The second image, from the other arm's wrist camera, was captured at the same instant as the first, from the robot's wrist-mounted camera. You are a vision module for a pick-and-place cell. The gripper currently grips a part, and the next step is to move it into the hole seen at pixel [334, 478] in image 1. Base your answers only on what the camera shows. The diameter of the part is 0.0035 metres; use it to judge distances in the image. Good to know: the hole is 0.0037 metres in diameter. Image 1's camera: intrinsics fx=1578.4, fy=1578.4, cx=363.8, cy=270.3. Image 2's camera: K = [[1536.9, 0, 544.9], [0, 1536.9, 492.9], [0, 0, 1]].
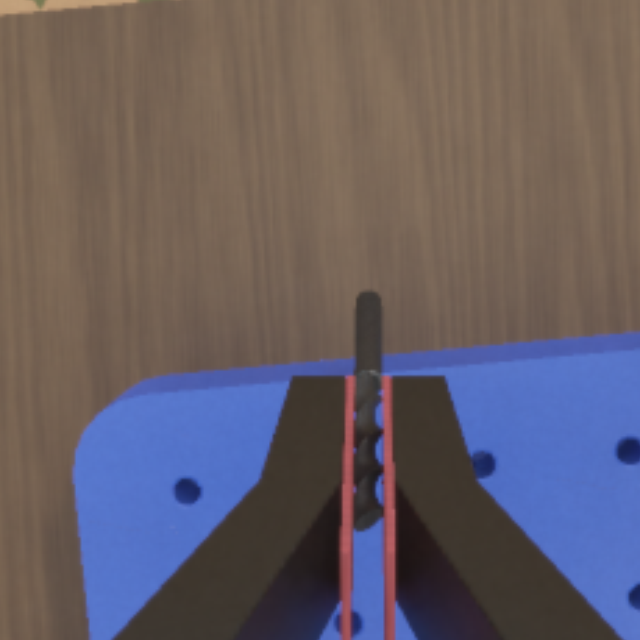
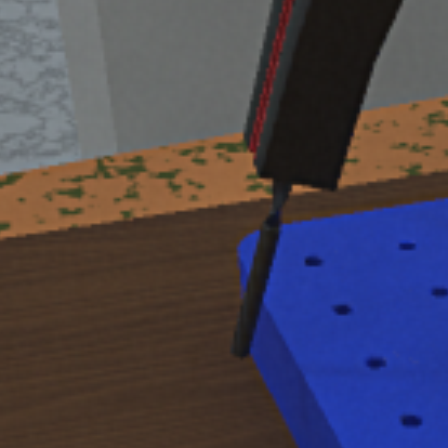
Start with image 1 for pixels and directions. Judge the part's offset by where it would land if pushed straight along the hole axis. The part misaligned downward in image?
No
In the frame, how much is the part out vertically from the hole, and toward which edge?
23.9 mm, toward the top edge
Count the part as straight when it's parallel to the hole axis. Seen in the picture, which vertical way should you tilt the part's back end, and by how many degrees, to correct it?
Up, 17°
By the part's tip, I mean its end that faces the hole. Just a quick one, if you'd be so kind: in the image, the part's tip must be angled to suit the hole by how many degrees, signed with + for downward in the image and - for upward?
+17°
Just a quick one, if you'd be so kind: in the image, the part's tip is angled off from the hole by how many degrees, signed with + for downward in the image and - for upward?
-17°
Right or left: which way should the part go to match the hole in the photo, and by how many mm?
Left, 4.6 mm
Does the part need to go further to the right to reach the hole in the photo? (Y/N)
N
